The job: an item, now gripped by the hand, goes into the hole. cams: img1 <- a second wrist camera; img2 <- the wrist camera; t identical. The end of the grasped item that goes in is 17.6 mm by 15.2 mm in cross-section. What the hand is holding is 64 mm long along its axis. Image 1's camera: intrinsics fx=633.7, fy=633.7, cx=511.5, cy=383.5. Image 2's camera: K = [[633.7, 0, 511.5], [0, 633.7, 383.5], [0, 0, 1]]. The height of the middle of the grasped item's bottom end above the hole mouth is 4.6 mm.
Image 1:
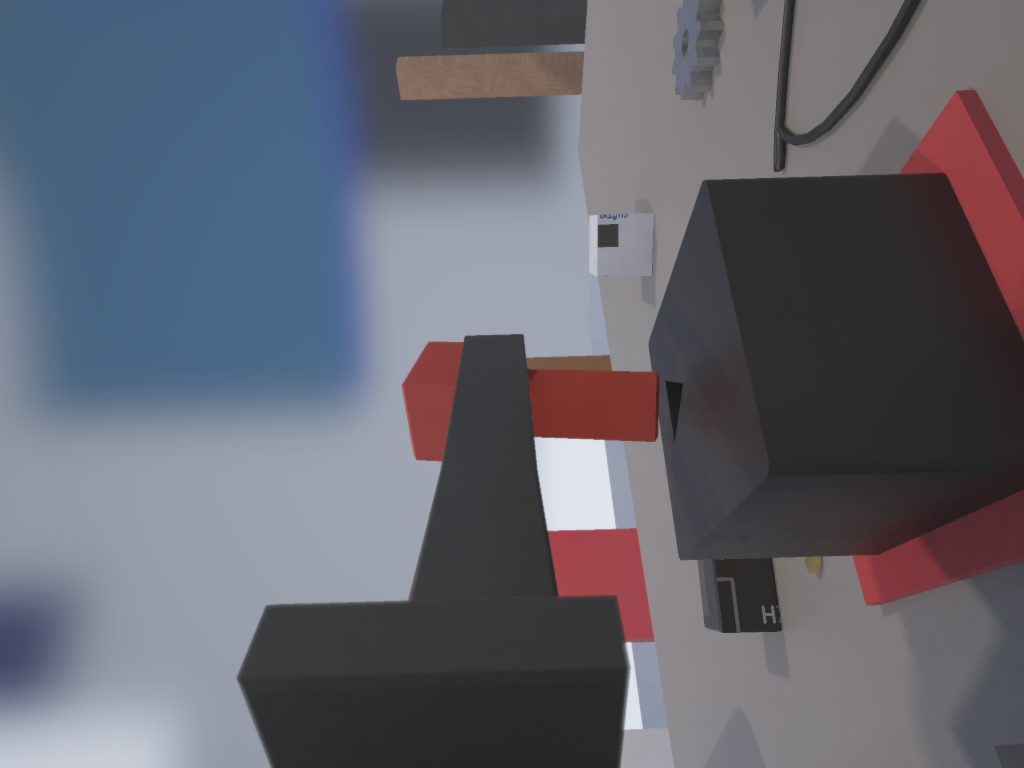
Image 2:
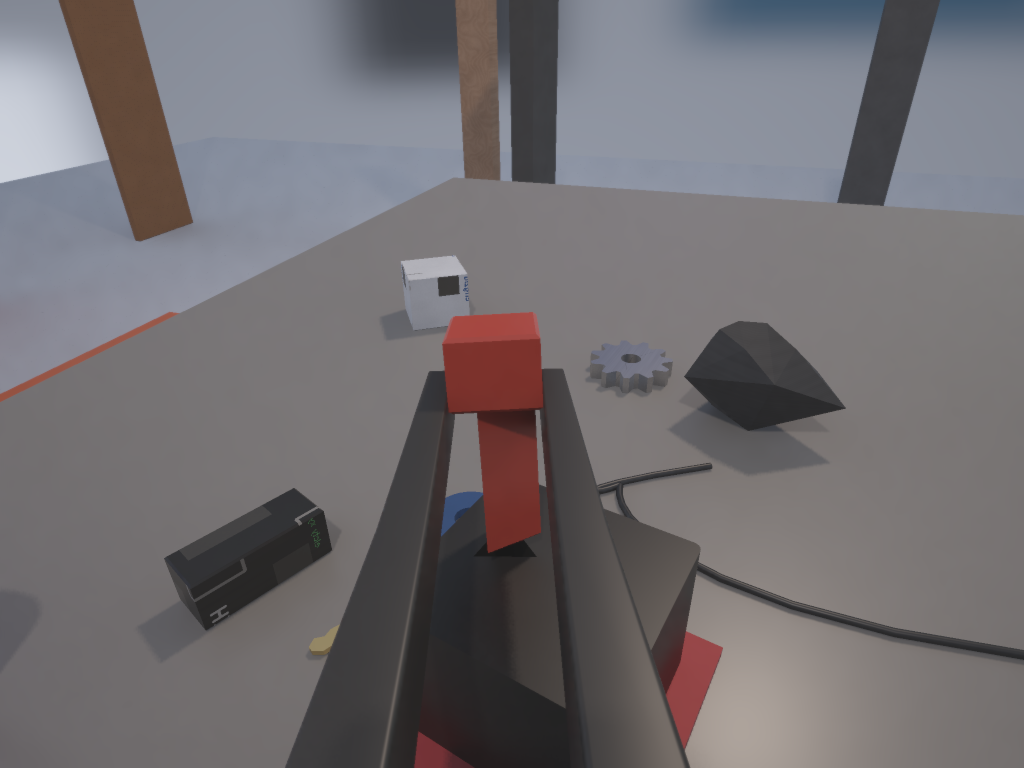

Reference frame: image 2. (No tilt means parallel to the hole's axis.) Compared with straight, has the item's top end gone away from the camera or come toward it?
Away

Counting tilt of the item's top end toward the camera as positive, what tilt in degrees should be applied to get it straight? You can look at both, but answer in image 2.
10°

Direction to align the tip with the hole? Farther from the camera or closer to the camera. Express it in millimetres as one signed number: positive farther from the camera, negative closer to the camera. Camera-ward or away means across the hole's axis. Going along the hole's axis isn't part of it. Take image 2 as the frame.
+1.9

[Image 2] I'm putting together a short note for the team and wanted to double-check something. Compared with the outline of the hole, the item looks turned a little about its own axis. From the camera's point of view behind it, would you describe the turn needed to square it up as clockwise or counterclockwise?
Clockwise
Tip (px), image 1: (657, 406)
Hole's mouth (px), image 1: (674, 402)
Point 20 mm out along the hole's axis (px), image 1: (597, 404)
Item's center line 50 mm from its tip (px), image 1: (468, 400)
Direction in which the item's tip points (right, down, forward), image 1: [0.99, 0.02, -0.17]
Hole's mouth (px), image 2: (506, 543)
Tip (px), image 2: (506, 536)
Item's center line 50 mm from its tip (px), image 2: (495, 375)
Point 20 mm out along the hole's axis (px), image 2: (504, 491)
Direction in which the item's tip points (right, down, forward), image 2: [0.05, 0.94, 0.35]
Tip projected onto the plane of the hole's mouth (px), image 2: (506, 548)
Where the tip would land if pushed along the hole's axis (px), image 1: (675, 405)

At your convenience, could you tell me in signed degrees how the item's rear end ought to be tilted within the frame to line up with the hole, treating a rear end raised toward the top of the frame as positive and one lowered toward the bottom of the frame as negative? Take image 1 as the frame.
-3°
